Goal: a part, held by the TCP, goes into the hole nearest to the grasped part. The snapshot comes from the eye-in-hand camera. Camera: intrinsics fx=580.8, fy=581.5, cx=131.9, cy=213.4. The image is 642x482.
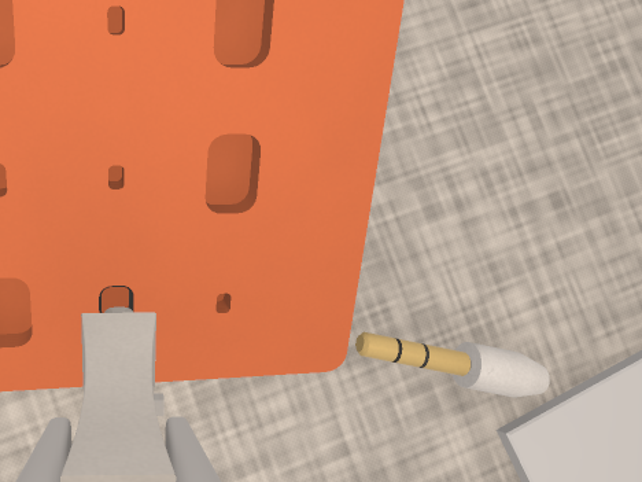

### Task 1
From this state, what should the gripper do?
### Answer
Tilt the part's rear end 5° to the right and 2° further from the camera, pivoting on its tip. Move the part 0.16 cm further from the camera. Then push it straight in.
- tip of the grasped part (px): [118, 327]
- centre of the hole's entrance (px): [116, 308]
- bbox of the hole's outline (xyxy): [101, 287, 131, 328]
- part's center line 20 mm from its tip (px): [118, 385]
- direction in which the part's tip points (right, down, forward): [-0.02, -0.32, 0.95]
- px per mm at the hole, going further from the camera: 3.9
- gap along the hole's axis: 1.08 cm
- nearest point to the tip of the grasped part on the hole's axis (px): [120, 334]
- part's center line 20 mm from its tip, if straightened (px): [128, 388]
